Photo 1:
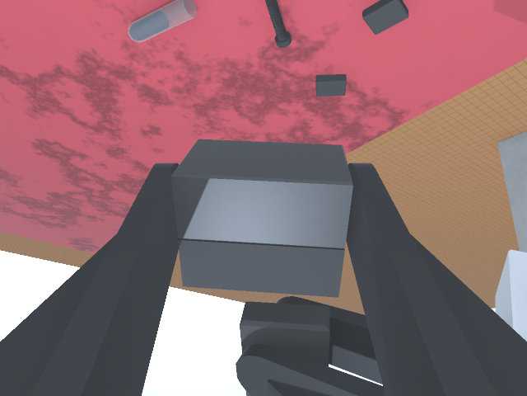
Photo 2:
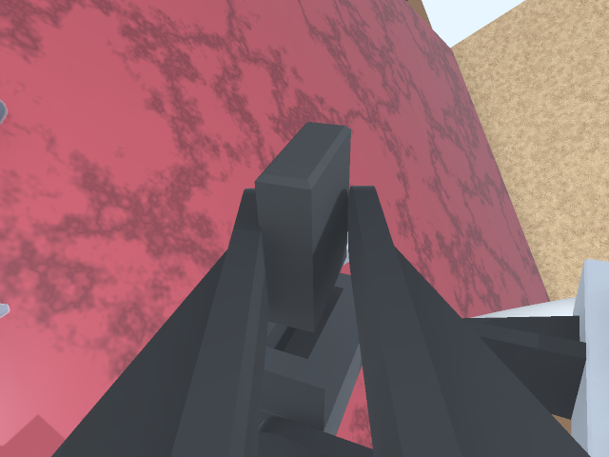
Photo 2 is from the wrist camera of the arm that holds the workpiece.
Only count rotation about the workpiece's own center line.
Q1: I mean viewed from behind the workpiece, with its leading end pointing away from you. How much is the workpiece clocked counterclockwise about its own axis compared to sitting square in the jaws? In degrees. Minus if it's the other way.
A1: -19
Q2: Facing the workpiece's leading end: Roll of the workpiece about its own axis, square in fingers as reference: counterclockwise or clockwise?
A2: Counterclockwise
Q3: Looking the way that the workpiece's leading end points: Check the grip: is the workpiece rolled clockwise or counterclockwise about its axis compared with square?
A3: Clockwise
